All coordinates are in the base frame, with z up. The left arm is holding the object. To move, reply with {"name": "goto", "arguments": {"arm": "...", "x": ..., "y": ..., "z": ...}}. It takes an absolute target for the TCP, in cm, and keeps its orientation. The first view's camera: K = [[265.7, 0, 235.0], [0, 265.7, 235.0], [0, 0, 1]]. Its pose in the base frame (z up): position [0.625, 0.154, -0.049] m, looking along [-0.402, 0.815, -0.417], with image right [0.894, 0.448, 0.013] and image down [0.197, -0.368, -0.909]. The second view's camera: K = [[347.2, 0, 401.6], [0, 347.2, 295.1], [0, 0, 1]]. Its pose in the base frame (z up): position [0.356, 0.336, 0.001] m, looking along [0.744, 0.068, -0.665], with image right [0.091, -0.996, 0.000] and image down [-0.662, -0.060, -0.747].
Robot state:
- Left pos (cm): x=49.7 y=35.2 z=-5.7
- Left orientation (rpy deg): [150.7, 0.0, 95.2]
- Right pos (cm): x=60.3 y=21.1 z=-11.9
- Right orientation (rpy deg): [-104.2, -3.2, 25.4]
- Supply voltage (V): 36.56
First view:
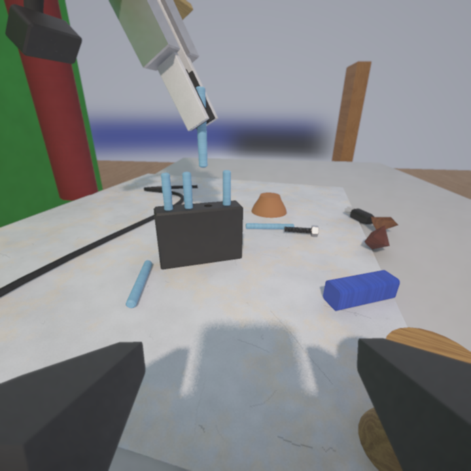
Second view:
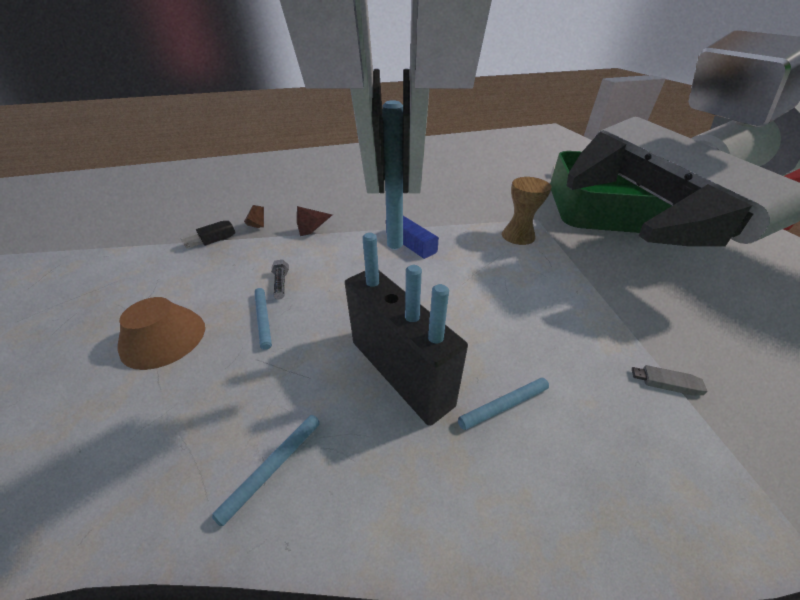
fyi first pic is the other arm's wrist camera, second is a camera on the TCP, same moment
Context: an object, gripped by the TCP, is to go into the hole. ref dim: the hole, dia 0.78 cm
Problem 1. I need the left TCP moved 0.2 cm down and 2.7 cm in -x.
{"name": "goto", "arguments": {"arm": "left", "x": 47.0, "y": 35.2, "z": -5.9}}
